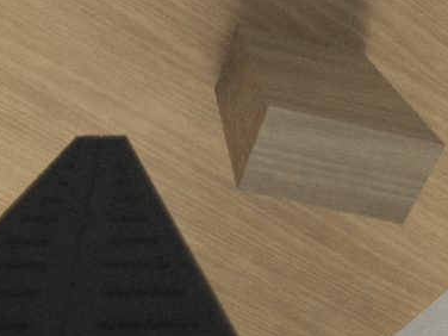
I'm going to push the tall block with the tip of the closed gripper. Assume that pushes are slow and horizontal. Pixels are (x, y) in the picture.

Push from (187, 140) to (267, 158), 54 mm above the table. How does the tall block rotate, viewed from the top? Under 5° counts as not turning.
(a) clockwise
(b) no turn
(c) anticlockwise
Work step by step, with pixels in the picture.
In the picture, it goes mostly right.
The center of mass is at (310, 112). Projected to the push's height, it's at (321, 133).
The push's line passes below the center of mass.
Pushing right, below the center of mass, turns it counterclockwise.
Answer: c
